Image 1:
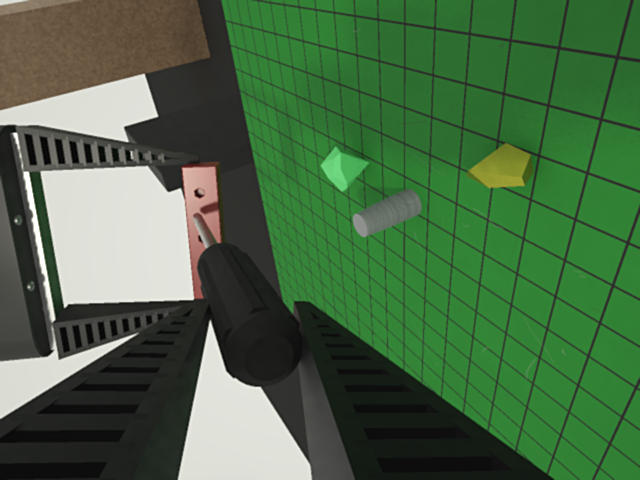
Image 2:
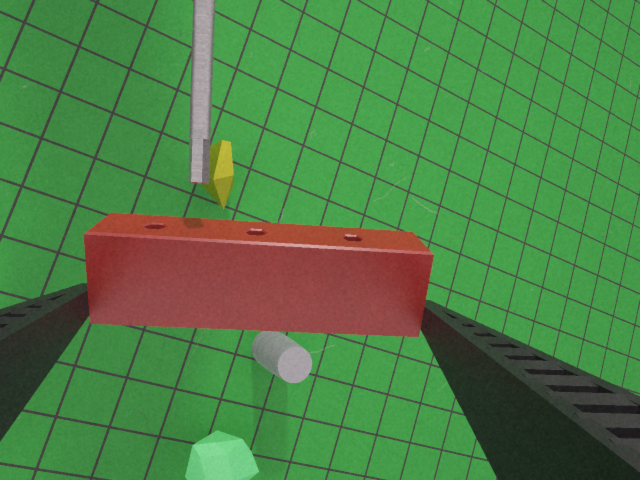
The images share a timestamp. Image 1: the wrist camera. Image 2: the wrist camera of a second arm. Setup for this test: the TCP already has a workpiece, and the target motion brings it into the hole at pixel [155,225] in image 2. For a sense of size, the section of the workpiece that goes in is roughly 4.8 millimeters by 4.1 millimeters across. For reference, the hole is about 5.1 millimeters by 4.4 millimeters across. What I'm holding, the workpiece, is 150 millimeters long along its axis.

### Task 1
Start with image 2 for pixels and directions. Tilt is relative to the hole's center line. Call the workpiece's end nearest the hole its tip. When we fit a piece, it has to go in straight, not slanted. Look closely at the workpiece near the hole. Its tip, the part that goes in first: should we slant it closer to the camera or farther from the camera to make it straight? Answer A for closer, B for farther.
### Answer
B
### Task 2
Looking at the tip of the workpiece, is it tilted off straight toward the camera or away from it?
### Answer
Toward
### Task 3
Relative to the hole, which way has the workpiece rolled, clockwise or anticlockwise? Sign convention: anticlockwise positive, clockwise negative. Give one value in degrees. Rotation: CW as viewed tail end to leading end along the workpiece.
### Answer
-4
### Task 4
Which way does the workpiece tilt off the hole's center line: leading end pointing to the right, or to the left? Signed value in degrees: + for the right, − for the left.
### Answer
-2
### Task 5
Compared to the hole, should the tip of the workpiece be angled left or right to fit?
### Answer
Right.
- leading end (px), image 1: (197, 217)
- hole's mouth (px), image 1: (199, 193)
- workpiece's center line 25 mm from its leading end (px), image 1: (202, 227)
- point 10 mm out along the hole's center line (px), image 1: (196, 196)
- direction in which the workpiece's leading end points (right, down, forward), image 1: [-0.32, -0.24, 0.92]
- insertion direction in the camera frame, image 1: [-0.10, -0.27, 0.96]
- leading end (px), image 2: (198, 183)
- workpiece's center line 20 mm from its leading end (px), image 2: (201, 94)
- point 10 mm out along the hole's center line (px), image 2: (154, 184)
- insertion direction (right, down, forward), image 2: [-0.09, 0.94, 0.32]
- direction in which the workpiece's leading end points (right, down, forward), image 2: [-0.06, 0.99, 0.11]
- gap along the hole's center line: 11 mm
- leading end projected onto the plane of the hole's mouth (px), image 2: (198, 229)
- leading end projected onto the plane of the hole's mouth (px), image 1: (199, 212)
